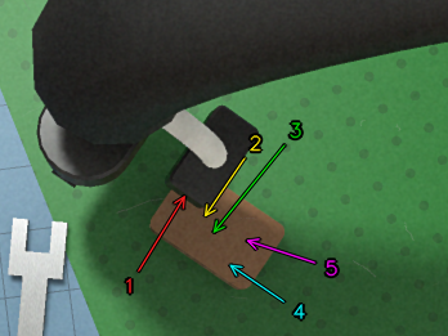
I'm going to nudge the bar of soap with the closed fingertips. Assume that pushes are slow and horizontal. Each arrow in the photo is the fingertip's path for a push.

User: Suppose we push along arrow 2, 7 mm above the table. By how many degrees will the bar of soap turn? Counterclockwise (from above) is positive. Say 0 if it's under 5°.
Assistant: 20
